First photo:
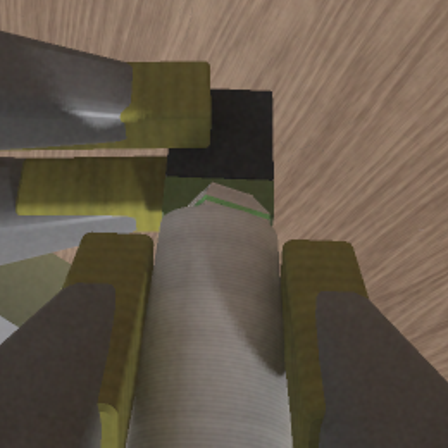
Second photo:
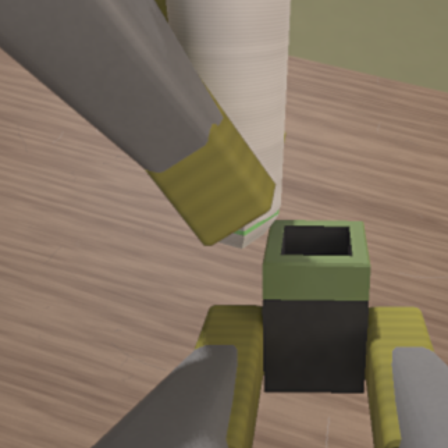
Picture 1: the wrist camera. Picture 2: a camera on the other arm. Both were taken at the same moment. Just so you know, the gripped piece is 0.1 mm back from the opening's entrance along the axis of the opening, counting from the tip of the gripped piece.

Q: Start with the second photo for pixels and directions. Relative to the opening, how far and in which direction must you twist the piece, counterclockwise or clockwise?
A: Twist it 28° counterclockwise.
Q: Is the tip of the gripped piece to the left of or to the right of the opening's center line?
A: Left
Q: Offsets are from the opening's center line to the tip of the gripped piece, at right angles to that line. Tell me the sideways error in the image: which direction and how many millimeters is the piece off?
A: Left, 13.0 mm
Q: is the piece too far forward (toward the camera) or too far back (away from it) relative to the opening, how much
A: too far back, 1.2 mm
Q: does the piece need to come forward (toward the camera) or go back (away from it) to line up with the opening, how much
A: forward, 1.2 mm
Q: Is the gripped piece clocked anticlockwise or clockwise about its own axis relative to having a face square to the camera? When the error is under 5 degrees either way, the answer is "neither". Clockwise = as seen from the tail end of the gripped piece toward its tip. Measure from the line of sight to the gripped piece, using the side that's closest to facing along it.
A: Clockwise
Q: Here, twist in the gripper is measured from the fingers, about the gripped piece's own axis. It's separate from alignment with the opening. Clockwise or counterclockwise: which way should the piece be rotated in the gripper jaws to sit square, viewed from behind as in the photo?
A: Counterclockwise
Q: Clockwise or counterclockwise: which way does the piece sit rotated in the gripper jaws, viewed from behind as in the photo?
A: Clockwise
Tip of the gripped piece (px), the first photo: [220, 198]
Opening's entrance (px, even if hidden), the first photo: [216, 242]
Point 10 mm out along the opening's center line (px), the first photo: [214, 305]
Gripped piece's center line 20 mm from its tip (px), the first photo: [215, 341]
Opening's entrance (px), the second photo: [316, 239]
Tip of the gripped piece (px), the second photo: [237, 237]
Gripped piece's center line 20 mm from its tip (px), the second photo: [233, 118]
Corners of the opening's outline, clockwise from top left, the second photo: [284, 225], [349, 226], [352, 256], [280, 255]
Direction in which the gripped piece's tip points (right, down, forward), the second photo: [-0.03, 0.95, 0.33]
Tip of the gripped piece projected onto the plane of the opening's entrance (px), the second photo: [237, 237]
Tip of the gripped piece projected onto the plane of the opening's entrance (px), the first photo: [221, 197]
